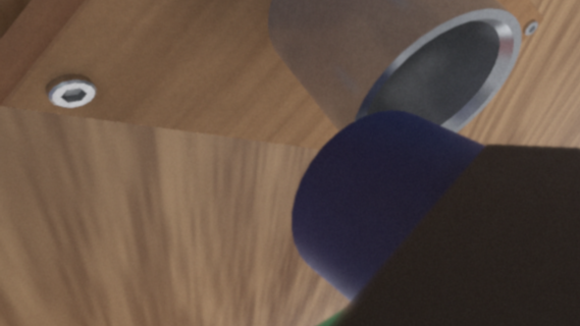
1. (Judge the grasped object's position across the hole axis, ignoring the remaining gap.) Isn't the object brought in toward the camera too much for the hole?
Yes
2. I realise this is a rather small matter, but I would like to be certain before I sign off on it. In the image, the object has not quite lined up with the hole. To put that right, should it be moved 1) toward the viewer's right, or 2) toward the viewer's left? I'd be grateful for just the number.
1
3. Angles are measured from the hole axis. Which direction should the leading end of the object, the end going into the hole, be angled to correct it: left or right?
right
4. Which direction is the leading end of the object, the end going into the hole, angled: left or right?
left
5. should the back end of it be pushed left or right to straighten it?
left
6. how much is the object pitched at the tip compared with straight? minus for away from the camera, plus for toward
-23°
